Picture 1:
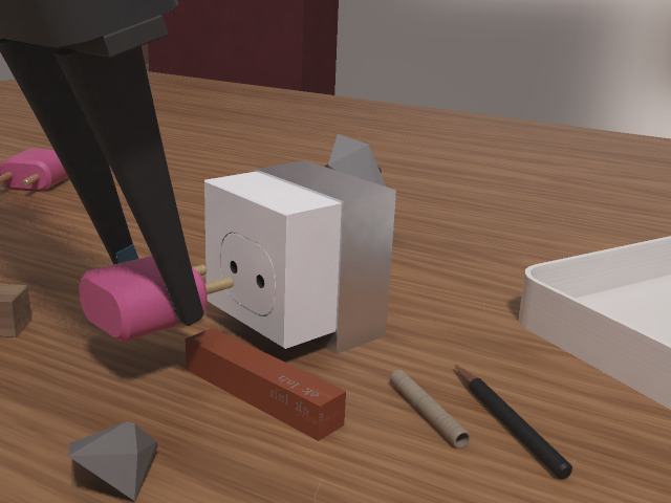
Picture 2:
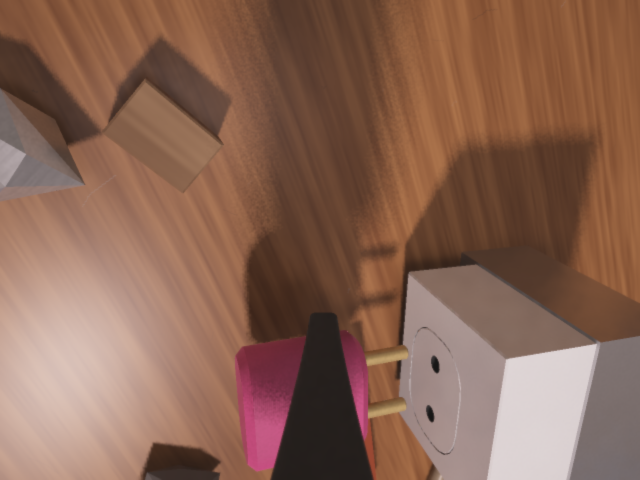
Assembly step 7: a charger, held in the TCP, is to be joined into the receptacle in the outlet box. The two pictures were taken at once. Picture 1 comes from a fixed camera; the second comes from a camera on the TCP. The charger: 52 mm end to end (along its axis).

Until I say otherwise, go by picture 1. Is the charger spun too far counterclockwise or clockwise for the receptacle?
Counterclockwise
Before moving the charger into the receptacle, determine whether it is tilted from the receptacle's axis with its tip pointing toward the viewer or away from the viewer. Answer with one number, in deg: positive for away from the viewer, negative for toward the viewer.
1
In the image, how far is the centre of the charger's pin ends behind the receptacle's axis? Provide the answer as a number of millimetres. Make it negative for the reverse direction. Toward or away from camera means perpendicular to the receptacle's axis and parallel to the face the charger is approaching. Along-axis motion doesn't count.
5.6
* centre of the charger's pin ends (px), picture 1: (217, 275)
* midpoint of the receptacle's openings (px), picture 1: (246, 274)
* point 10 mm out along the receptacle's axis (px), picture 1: (226, 279)
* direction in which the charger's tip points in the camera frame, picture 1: [0.73, -0.20, 0.65]
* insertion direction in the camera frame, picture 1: [0.75, -0.20, 0.63]
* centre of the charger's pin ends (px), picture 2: (405, 377)
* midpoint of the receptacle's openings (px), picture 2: (432, 389)
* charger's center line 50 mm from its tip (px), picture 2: (248, 408)
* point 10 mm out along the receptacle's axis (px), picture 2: (404, 394)
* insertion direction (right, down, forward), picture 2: [0.96, -0.08, 0.27]
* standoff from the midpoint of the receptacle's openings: 10.1 mm
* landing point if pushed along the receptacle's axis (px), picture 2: (433, 373)
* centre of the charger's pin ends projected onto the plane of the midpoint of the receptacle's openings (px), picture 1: (238, 270)
